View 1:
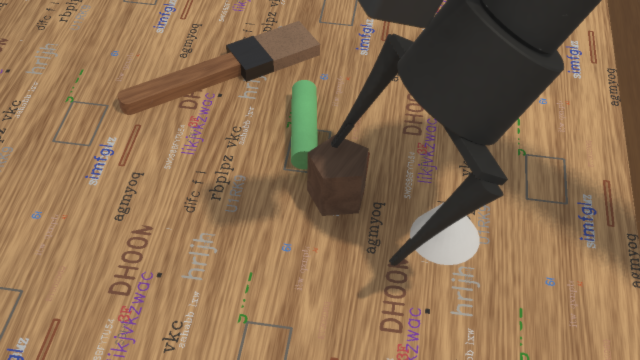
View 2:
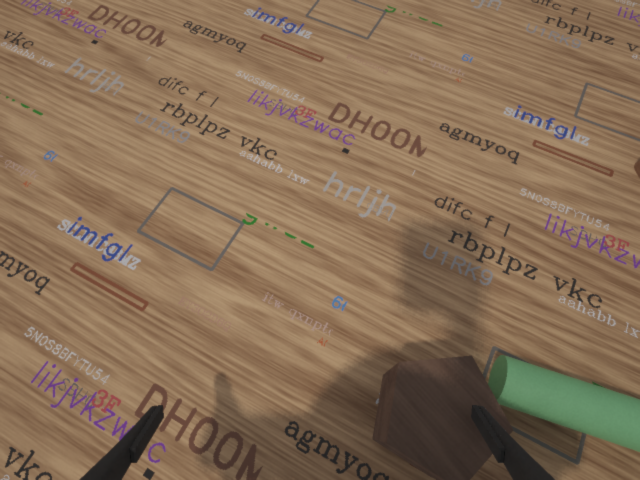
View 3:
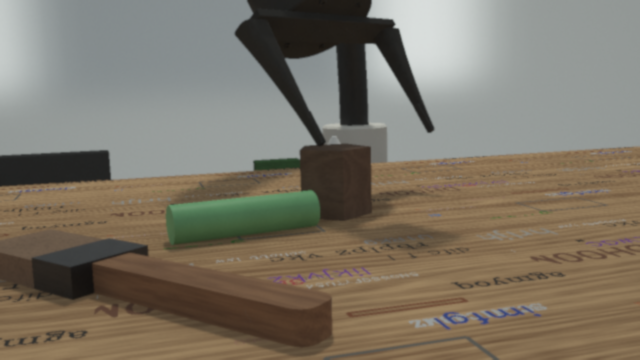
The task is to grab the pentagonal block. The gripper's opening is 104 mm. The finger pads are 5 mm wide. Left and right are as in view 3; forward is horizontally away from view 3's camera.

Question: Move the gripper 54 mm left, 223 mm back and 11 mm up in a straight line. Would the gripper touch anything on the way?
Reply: No
